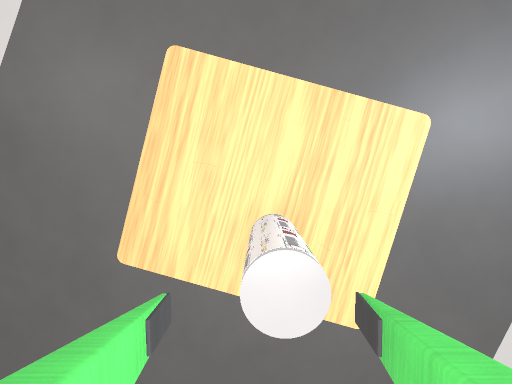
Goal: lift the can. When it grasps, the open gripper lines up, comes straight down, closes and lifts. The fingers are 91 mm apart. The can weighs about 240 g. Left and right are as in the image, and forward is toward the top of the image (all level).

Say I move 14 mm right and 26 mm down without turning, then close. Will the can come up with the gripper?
Yes.
